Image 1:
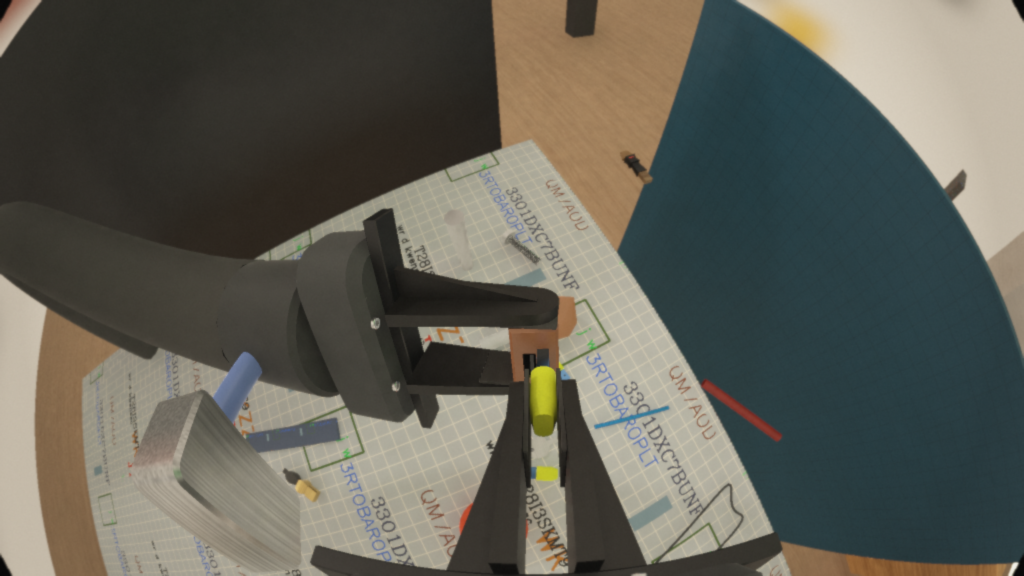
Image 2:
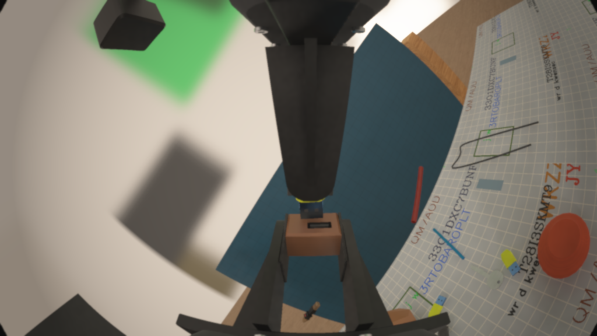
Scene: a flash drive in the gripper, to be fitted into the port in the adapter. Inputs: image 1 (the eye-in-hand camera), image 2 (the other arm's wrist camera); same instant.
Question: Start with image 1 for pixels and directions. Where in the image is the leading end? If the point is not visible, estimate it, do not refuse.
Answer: [543, 360]
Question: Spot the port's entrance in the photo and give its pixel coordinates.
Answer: [529, 365]
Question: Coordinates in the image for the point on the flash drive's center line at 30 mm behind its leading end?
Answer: [543, 418]
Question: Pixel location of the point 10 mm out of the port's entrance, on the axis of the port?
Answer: [529, 383]
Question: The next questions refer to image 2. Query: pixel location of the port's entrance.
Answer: [319, 225]
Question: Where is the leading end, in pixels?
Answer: [311, 216]
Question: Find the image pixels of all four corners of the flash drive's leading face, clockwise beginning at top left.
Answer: [300, 214], [322, 213], [323, 218], [300, 219]
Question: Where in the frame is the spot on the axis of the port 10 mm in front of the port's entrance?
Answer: [319, 209]
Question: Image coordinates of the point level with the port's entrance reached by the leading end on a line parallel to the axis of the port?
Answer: [311, 219]
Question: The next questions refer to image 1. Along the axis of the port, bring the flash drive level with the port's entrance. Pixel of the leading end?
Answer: [543, 357]
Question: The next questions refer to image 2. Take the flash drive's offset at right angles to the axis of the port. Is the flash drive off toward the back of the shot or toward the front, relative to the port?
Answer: Toward the back
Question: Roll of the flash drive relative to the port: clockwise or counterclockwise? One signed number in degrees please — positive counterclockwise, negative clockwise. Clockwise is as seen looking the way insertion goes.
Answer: 0
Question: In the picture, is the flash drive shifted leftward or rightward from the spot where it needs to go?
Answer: It's shifted leftward.
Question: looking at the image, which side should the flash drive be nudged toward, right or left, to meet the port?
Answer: right
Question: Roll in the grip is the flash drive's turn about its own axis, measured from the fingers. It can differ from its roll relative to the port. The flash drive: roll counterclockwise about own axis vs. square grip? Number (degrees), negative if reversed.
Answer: 0
